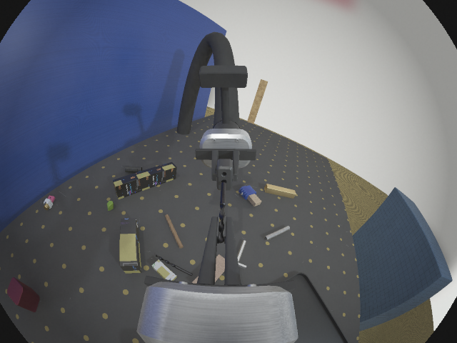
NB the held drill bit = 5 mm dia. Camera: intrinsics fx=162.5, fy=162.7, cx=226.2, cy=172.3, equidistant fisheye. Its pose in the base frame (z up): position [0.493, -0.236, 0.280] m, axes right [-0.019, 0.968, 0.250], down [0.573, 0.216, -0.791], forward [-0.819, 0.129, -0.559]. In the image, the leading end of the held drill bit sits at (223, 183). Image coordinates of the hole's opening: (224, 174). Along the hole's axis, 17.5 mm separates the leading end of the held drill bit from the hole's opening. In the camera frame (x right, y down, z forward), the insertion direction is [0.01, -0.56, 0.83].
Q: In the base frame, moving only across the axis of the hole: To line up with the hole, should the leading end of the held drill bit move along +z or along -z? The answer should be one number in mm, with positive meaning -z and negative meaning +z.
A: 0
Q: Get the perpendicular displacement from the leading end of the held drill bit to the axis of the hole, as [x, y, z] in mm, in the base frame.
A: [0.0, 0.0, 0.0]
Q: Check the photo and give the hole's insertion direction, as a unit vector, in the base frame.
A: [-1.00, 0.00, -0.02]
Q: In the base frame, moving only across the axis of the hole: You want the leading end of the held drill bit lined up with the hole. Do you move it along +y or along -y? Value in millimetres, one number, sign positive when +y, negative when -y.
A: 0
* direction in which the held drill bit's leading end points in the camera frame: [0.01, -0.56, 0.83]
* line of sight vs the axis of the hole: 35°
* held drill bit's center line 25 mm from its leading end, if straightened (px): (222, 200)
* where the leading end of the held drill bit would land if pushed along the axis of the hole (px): (224, 174)
